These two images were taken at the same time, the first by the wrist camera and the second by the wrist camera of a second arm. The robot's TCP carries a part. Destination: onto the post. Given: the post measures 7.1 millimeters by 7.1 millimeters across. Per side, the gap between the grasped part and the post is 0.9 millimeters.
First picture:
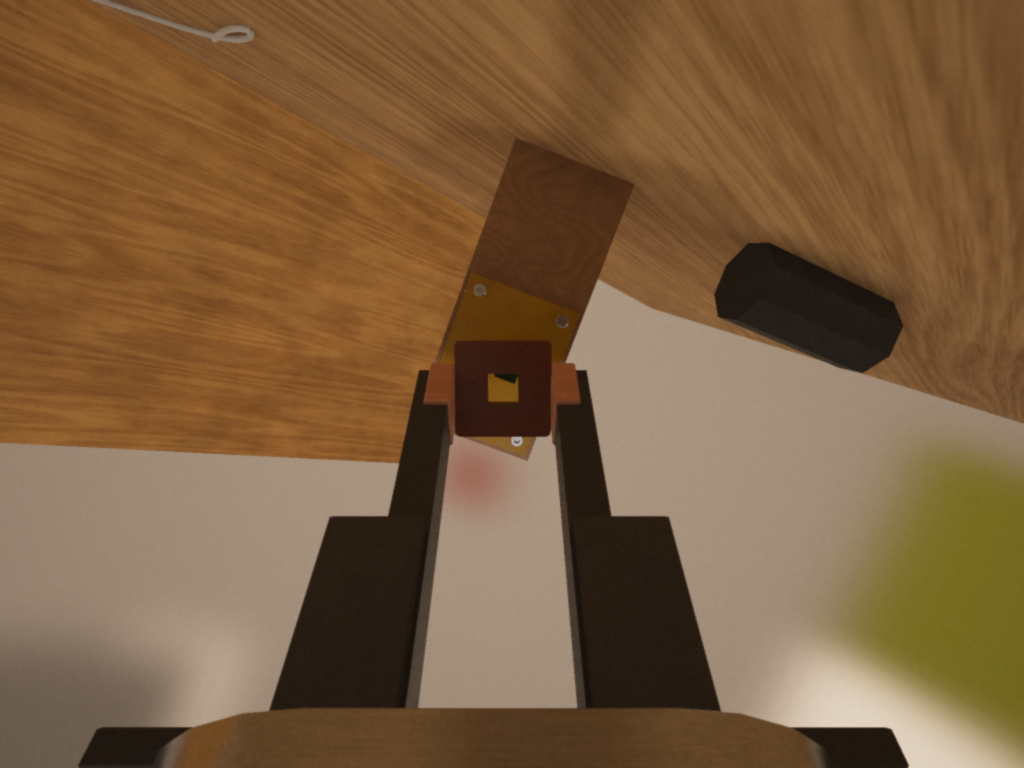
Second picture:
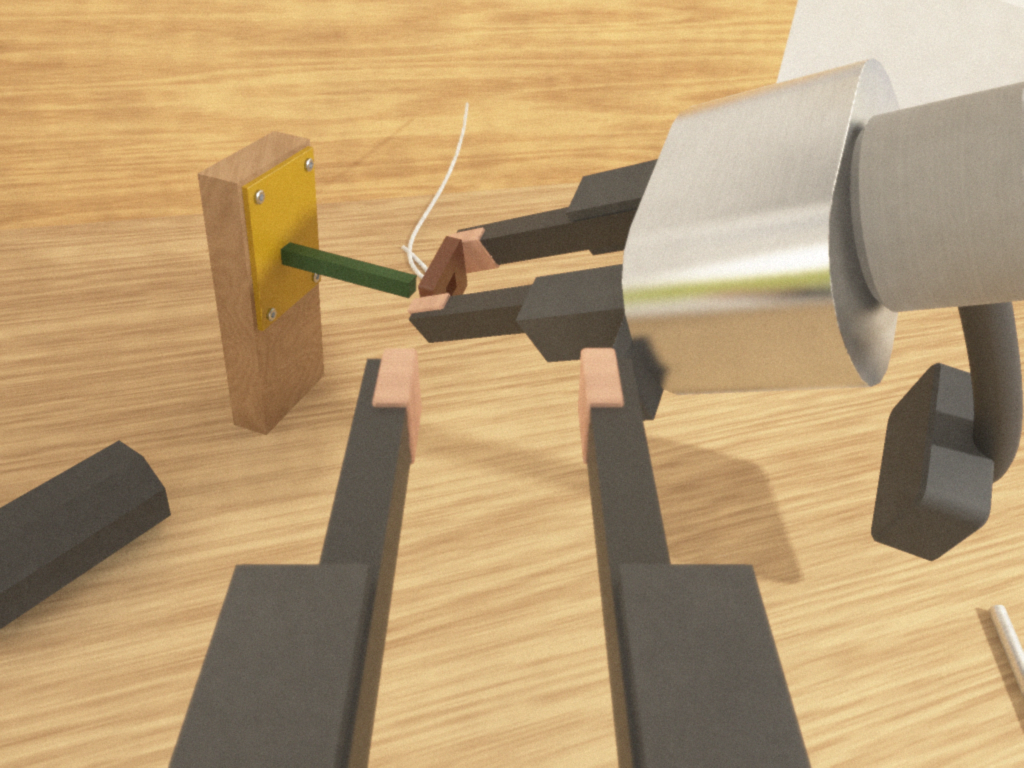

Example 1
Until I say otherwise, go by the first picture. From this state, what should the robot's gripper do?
Turn the part 20.6 deg clockwise, as seen from its back end. Shift the part 1.5 mm right and 4.1 mm up in the image. Then guide it straight on.
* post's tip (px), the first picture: [508, 369]
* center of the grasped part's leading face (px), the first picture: [503, 386]
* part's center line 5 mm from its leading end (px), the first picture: [502, 388]
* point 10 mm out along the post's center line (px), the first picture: [508, 372]
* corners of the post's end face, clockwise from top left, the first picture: [501, 355], [522, 363], [514, 384], [493, 376]
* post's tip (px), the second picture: [412, 286]
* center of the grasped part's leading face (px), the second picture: [436, 283]
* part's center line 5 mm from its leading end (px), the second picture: [448, 286]
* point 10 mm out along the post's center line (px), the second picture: [435, 293]
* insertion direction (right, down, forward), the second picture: [-0.94, -0.27, 0.23]
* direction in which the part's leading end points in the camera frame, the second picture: [-0.94, -0.27, 0.23]
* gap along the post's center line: 10.2 mm
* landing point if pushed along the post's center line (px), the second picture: [412, 277]
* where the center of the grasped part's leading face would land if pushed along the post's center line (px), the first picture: [503, 382]
